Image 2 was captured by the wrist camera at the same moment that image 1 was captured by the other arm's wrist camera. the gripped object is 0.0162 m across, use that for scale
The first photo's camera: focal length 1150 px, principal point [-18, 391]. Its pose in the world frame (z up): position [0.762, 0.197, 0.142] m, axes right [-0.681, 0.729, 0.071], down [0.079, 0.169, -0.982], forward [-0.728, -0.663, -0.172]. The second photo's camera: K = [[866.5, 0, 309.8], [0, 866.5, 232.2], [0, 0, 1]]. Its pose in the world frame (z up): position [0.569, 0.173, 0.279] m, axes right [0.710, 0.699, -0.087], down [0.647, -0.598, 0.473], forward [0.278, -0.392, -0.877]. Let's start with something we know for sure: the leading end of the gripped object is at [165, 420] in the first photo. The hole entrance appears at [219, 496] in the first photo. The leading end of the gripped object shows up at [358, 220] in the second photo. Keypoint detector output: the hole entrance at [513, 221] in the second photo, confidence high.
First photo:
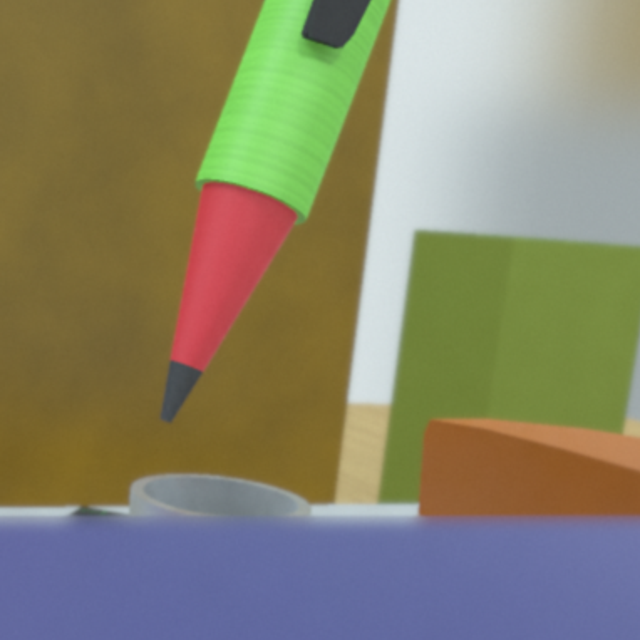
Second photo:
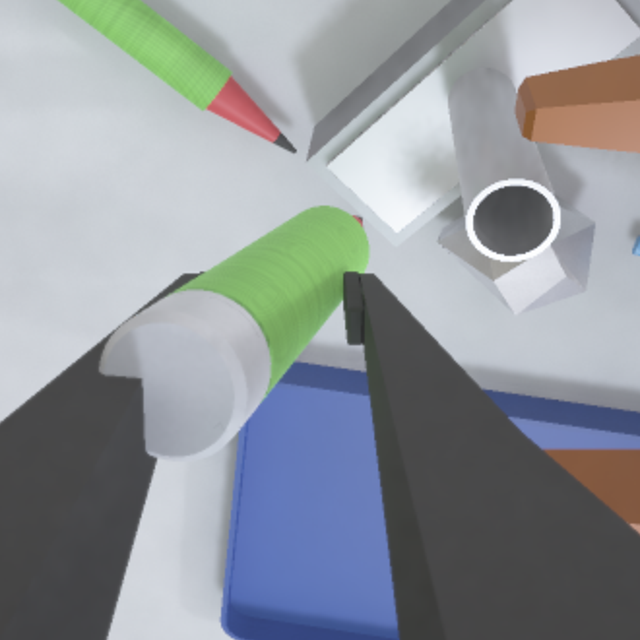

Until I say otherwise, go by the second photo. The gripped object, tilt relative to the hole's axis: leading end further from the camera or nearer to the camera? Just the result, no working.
further
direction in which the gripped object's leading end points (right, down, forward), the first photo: [-0.36, 0.93, 0.00]
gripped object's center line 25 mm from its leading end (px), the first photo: [229, 255]
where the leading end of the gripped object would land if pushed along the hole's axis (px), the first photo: [164, 434]
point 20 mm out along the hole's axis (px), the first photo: [239, 320]
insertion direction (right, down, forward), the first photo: [-0.07, 0.98, 0.17]
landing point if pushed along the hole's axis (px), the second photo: [359, 216]

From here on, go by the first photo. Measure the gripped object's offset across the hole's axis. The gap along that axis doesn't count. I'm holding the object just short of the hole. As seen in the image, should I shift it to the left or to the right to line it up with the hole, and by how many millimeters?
To the right, 8 mm

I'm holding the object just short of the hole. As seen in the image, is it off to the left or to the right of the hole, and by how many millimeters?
To the left, 8 mm
